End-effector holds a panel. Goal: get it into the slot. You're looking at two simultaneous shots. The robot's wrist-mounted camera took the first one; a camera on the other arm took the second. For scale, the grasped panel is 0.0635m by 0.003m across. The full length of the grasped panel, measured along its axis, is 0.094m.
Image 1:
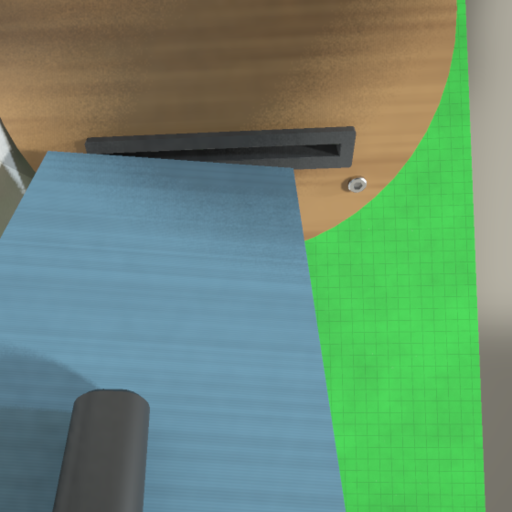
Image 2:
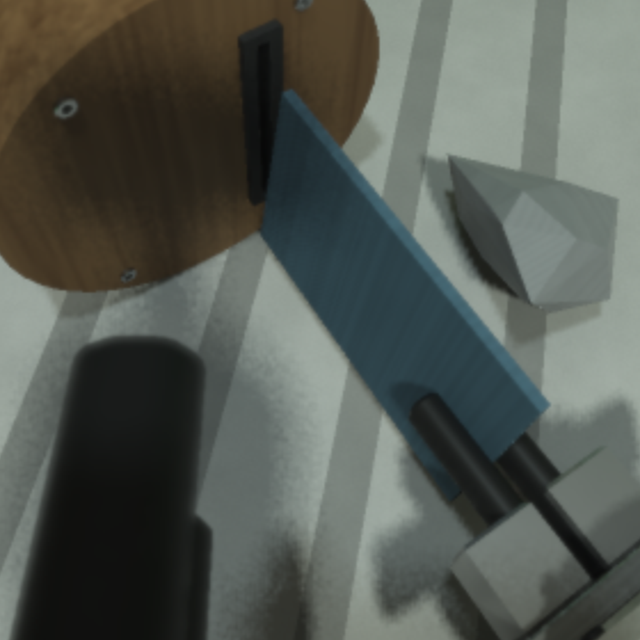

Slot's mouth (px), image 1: (218, 155)
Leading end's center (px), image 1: (170, 164)
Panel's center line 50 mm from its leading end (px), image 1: (145, 304)
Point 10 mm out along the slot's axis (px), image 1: (217, 175)
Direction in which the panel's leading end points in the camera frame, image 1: [0.04, -0.69, 0.73]
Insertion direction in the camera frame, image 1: [0.04, -0.69, 0.73]
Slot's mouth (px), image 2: (266, 128)
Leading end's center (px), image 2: (274, 170)
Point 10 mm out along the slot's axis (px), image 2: (286, 154)
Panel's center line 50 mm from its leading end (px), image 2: (379, 309)
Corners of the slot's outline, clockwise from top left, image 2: (257, 47), (270, 41), (273, 190), (262, 195)
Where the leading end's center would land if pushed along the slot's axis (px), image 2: (263, 156)
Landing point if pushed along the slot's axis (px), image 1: (172, 153)
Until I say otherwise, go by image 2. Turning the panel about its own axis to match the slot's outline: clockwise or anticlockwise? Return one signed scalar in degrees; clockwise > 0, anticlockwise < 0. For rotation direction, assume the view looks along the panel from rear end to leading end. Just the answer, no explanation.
-7
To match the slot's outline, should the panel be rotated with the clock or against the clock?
against
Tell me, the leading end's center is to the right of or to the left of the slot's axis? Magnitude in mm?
Left, 5.2 mm
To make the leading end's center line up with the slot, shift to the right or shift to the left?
Right
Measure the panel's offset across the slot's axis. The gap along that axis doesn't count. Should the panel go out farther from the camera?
No
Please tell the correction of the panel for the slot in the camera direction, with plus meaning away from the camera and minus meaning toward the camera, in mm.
-11.2 mm
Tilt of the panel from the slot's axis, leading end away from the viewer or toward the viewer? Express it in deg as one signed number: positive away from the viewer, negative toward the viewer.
0
